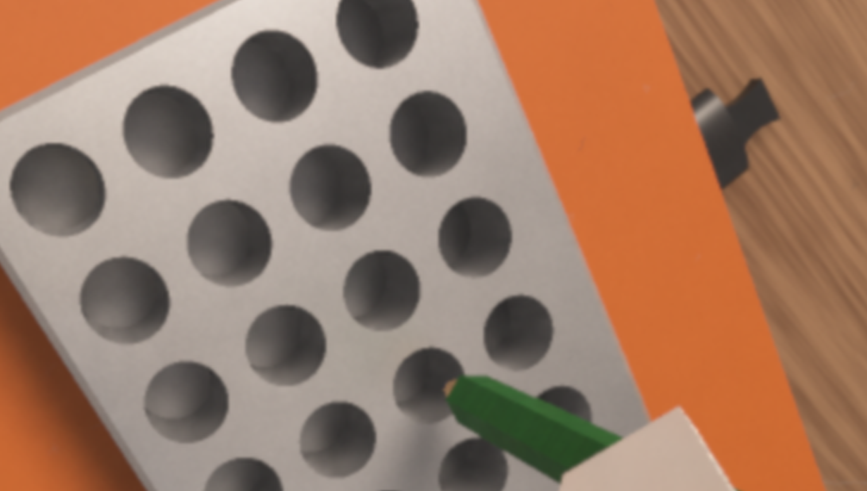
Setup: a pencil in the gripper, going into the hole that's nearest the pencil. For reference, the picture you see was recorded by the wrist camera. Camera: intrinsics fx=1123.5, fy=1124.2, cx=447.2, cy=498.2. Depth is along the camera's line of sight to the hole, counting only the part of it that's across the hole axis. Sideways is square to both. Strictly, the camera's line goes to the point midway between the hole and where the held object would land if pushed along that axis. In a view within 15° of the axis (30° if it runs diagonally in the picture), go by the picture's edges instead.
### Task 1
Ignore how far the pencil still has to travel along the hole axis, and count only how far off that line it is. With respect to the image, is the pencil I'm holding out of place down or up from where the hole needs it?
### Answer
up
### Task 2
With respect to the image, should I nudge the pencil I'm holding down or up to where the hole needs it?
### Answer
down
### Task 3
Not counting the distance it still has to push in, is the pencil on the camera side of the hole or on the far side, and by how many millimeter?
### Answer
On the far side, 1 mm.
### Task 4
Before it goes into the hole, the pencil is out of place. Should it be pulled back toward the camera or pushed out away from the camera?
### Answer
Pulled back
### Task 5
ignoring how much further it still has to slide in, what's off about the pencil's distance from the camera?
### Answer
it's too far
